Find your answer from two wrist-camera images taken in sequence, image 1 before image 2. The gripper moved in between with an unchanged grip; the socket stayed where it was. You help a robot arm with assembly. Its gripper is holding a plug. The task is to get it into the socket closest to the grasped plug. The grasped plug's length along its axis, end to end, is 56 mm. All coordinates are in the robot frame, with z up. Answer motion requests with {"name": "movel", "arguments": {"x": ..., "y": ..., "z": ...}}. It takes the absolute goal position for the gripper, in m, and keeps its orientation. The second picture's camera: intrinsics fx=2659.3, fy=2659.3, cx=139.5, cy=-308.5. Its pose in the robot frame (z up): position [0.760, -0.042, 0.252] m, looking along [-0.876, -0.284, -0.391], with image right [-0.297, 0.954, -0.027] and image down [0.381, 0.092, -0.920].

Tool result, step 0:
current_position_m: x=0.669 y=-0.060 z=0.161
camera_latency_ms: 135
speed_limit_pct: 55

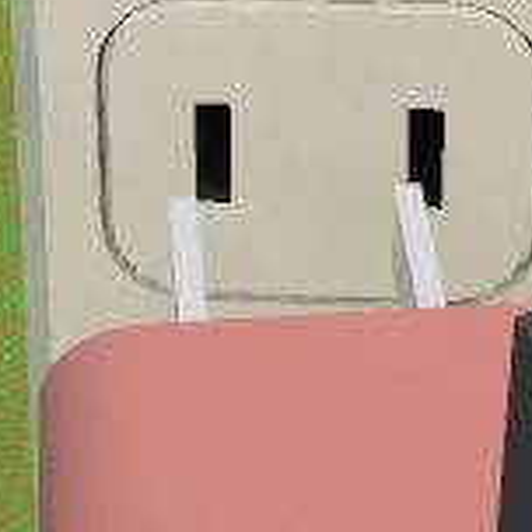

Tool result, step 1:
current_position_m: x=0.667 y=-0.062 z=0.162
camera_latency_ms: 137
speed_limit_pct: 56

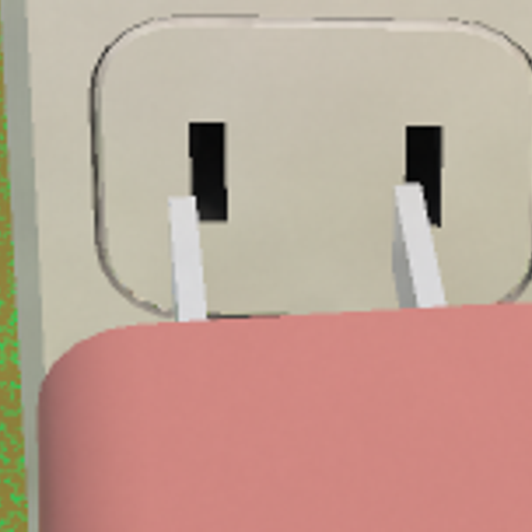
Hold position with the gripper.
{"name": "movel", "arguments": {"x": 0.667, "y": -0.062, "z": 0.162}}
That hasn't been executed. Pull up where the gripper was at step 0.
x=0.669 y=-0.060 z=0.161
